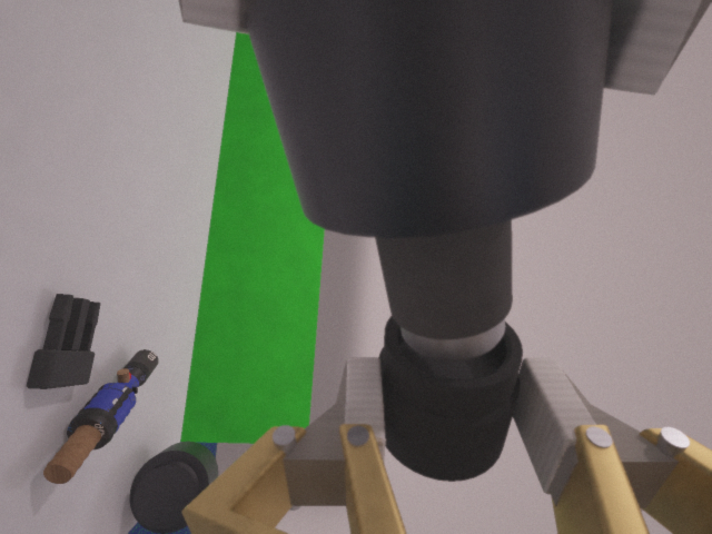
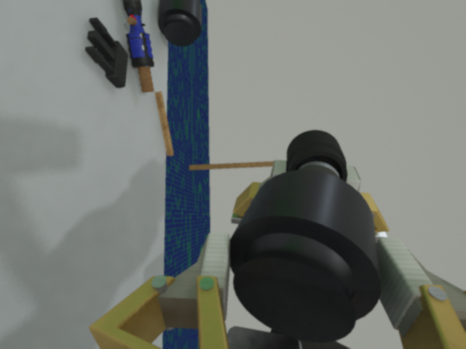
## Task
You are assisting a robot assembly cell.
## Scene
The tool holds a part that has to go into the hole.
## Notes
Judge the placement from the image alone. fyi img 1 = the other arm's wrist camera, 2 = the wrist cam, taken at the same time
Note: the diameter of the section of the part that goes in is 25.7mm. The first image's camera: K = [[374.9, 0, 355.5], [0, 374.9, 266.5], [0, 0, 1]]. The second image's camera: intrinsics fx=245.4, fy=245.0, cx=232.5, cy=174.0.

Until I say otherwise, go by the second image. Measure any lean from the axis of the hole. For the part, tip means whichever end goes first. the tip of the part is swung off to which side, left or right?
right

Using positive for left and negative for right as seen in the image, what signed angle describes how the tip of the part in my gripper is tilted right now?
-11°
